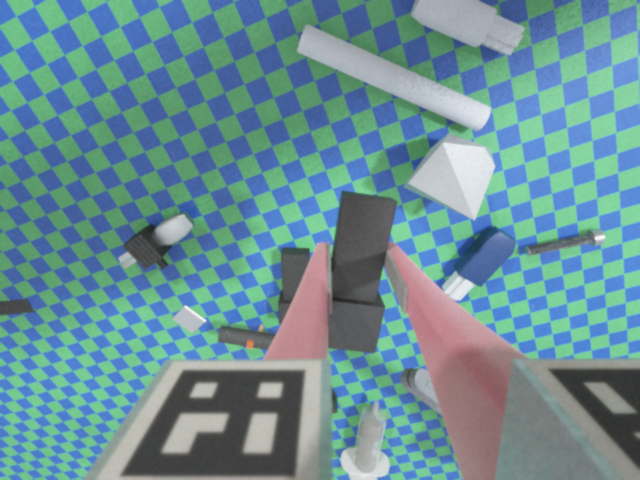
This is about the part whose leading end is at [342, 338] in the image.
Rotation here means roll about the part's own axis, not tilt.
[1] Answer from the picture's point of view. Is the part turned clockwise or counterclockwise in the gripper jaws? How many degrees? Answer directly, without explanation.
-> Counterclockwise, 3°
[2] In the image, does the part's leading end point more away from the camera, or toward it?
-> Away
